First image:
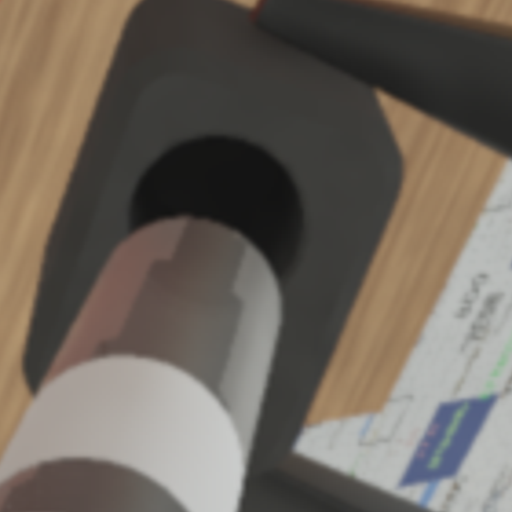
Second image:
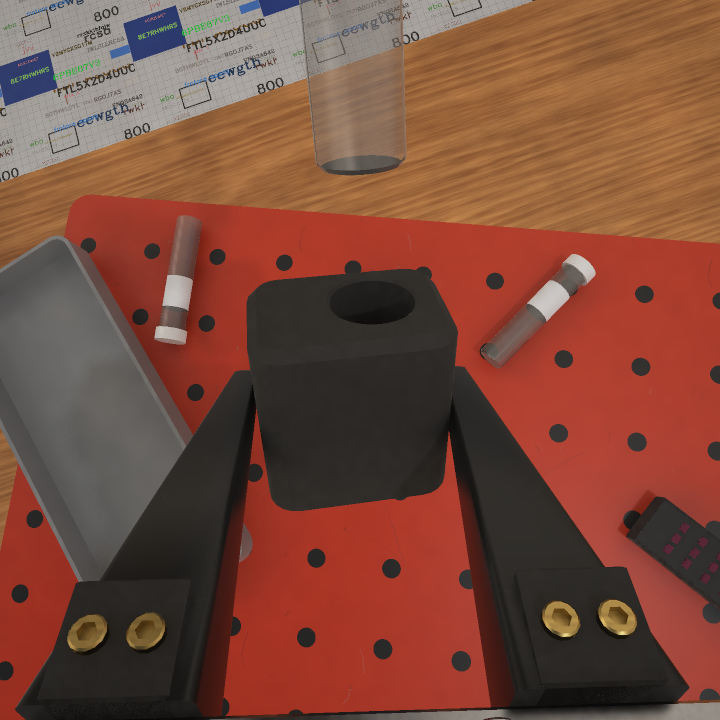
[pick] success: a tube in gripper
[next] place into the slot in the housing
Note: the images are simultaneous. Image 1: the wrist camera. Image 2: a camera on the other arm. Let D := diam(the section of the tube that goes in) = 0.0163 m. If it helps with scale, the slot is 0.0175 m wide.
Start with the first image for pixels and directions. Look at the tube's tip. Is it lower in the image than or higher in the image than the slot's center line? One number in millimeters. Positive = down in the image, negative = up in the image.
0
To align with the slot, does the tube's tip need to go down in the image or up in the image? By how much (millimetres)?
0 mm
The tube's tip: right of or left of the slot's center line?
left
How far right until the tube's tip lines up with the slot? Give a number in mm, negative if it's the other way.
3
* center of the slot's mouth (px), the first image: (215, 224)
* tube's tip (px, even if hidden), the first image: (188, 305)
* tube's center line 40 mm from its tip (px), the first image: (129, 462)
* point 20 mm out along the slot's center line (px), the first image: (219, 280)
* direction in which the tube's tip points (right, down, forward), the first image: [0.13, -0.38, 0.91]
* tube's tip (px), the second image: (361, 164)
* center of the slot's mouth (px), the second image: (372, 299)
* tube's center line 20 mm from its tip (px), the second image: (353, 38)
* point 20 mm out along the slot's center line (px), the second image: (371, 204)
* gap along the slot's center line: 27 mm
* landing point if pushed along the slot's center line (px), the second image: (363, 293)
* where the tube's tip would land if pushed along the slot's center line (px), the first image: (187, 228)
